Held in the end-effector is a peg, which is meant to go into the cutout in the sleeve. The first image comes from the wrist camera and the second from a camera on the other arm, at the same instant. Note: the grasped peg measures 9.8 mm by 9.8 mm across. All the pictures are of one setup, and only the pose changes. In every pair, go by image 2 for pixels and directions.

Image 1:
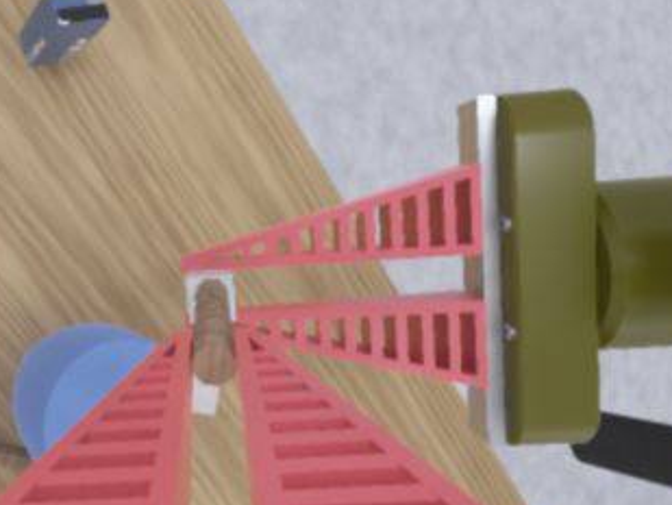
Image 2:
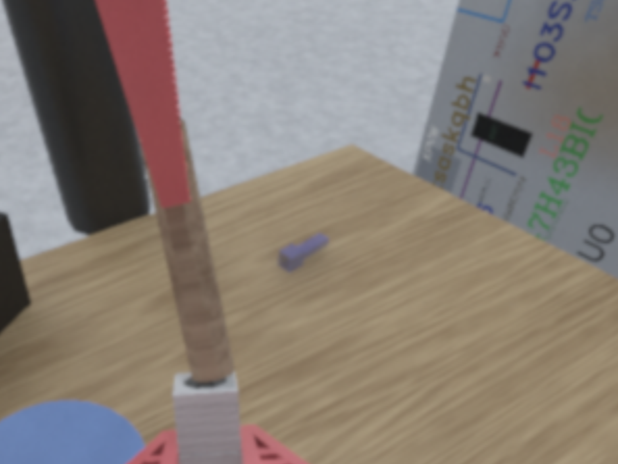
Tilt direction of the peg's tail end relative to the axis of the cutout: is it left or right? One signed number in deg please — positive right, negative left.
-7
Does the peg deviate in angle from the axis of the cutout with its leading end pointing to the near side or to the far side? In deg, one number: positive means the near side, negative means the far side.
1
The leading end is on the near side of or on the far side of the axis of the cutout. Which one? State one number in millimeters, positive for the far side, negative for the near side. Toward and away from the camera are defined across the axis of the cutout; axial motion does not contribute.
-0.4
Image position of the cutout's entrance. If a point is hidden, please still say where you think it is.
[204, 380]

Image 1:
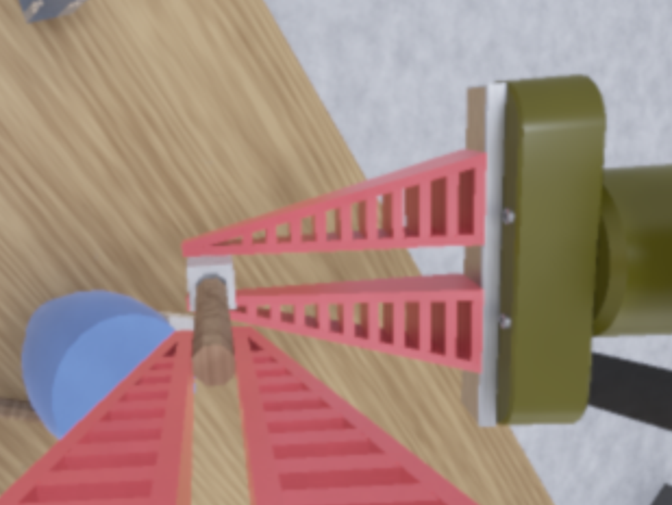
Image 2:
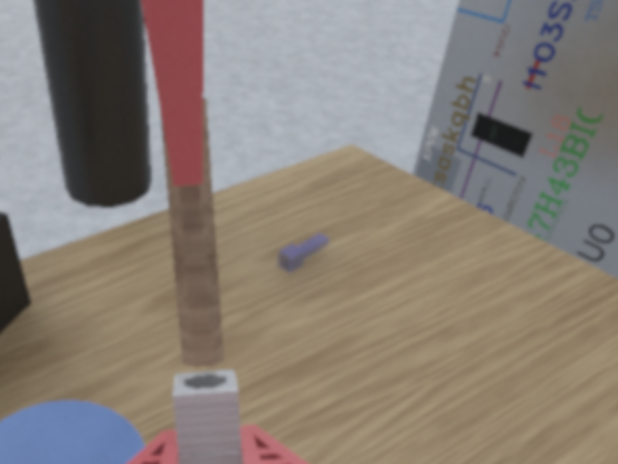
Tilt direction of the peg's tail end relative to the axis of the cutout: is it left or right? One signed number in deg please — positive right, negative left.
0
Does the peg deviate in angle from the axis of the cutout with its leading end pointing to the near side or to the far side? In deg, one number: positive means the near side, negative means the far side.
0
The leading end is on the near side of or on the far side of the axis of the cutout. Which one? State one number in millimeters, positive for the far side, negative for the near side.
0.0
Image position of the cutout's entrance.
[204, 380]
